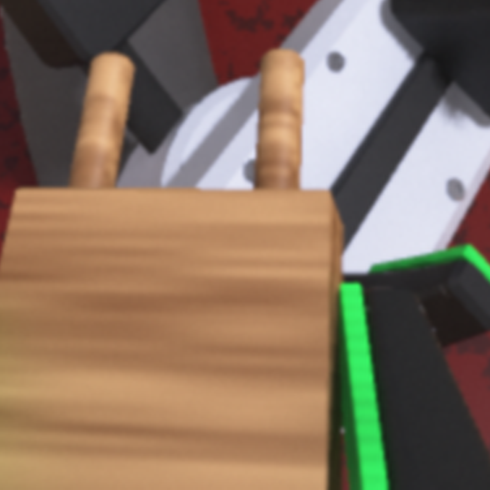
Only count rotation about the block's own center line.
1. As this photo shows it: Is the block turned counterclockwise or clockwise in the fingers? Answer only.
Counterclockwise
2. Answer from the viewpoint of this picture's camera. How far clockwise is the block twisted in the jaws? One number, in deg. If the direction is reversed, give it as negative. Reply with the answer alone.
-11
